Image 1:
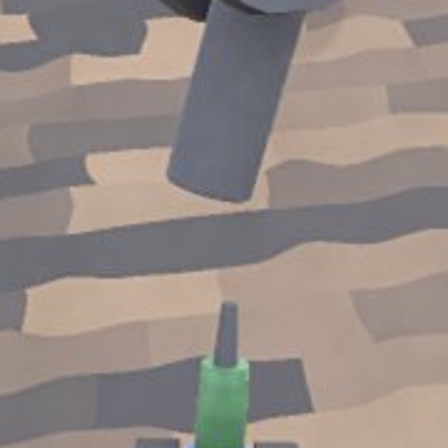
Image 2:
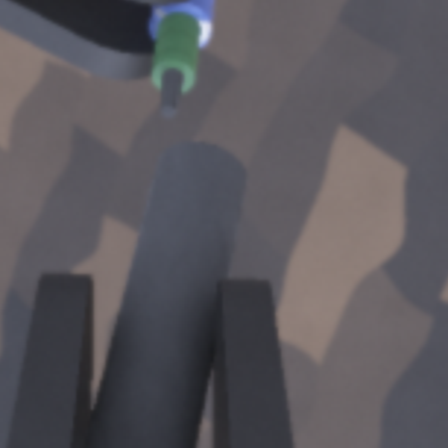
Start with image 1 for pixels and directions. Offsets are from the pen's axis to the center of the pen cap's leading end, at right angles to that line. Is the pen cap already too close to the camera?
No
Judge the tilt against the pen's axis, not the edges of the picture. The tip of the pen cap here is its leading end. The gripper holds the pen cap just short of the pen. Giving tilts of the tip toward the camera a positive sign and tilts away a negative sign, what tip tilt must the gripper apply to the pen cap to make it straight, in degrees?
+2°
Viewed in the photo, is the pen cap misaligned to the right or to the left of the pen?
Left
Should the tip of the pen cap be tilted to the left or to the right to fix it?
The tip should be tilted to the right.
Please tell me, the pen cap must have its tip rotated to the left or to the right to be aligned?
To the right.
